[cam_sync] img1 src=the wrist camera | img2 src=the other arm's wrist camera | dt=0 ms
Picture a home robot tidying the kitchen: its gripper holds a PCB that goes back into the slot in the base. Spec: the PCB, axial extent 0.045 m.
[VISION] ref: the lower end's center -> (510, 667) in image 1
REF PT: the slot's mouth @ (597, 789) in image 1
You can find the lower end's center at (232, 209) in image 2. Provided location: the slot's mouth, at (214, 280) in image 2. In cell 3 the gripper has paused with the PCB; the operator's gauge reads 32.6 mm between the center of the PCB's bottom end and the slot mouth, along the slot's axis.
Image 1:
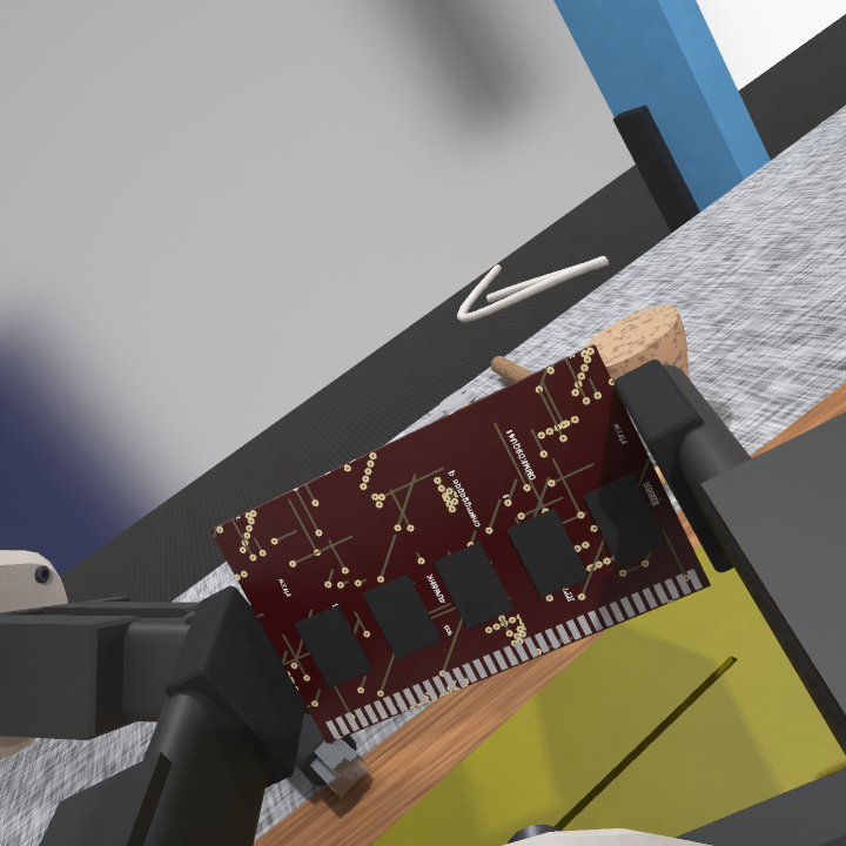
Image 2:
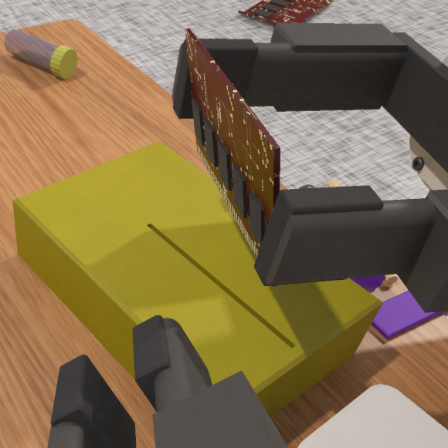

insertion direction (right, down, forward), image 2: [-0.05, 0.68, 0.73]
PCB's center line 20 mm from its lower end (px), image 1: (459, 568)
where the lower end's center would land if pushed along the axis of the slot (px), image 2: (214, 280)
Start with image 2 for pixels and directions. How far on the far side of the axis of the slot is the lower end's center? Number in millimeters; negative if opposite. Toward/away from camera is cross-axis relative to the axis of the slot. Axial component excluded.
0.0
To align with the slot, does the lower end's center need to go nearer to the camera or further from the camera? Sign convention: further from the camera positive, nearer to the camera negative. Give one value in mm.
0.0
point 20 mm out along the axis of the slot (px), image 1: (545, 716)
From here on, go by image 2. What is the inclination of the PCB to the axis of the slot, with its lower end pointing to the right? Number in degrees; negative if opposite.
+13
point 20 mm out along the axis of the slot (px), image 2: (225, 238)
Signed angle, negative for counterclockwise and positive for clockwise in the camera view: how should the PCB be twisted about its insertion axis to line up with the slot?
-27°
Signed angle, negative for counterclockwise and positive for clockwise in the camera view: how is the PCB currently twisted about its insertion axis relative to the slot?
27°
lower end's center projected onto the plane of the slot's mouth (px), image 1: (597, 789)
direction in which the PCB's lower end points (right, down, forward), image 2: [0.18, 0.69, 0.70]
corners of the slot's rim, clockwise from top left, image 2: (148, 226), (152, 224), (293, 343), (289, 346)
